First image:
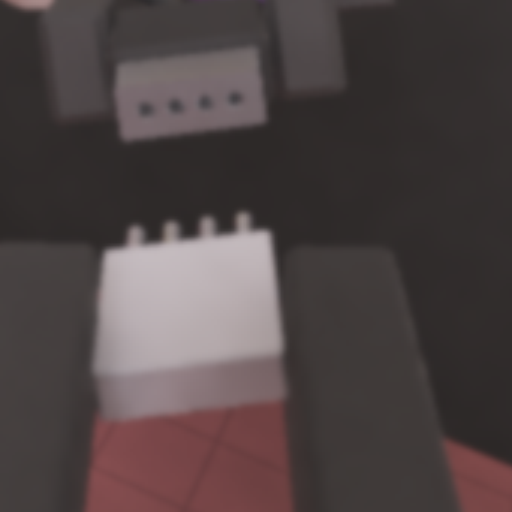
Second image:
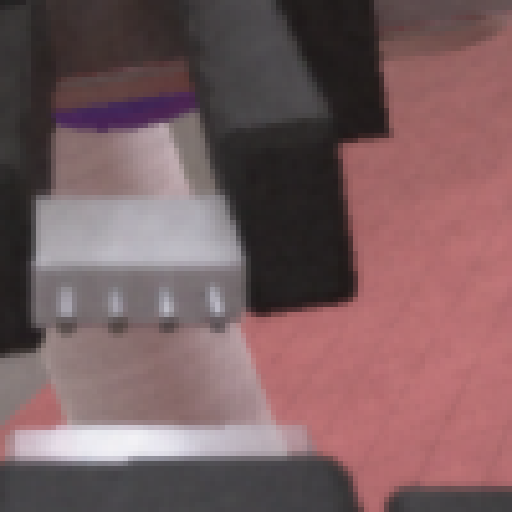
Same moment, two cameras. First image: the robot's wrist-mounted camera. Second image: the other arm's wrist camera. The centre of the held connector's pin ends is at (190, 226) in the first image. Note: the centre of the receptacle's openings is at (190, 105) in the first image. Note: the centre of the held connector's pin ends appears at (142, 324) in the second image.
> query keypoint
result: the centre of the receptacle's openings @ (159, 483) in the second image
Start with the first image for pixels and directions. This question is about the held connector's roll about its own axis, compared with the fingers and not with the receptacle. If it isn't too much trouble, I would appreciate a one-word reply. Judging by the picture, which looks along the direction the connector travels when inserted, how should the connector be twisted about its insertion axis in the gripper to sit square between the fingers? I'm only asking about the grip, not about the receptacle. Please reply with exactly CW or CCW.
CW
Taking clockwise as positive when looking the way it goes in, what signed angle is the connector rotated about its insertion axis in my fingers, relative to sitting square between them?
-8°
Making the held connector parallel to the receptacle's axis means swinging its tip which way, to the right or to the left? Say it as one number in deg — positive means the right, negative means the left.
0
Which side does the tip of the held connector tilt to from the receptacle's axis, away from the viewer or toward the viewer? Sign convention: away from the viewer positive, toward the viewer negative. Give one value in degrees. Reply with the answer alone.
0
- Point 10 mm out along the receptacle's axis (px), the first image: (189, 142)
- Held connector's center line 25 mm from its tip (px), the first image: (191, 382)
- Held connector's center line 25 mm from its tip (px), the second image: (131, 225)
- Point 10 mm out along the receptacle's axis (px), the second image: (153, 421)
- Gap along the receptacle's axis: 28.9 mm
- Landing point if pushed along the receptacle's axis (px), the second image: (157, 484)
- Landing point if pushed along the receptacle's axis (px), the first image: (191, 105)
